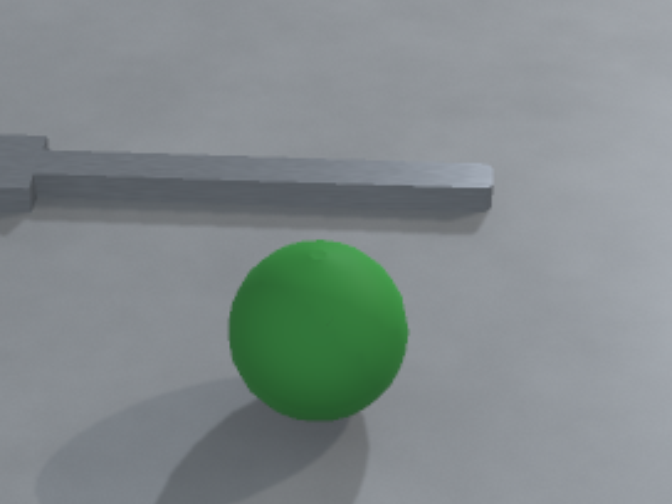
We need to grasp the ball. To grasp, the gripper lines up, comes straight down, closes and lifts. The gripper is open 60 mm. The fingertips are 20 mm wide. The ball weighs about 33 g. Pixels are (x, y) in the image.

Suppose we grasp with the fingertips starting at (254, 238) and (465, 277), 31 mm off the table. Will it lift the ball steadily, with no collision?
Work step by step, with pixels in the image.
Way in: clear.
The fingers overlap it by 10 mm from their tips.
They meet a corner or a slope.
That's too steep for friction to hold.
Answer: No
